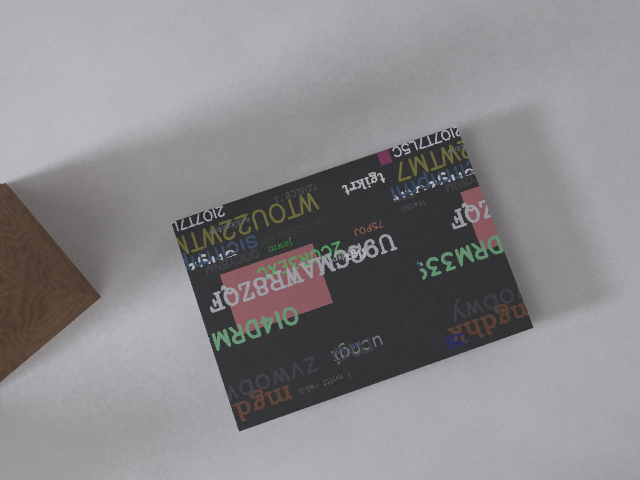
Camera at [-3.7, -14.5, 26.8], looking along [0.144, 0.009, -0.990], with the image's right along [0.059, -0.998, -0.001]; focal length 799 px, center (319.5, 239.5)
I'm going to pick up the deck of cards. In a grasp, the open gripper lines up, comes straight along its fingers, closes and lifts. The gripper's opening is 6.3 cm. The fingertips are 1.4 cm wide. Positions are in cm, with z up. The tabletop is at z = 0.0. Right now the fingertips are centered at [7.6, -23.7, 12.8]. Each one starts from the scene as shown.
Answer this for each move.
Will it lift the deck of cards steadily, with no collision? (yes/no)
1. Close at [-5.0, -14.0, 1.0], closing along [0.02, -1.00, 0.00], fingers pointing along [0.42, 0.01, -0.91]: no
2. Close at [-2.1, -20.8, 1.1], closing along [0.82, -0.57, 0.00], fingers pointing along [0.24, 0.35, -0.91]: no
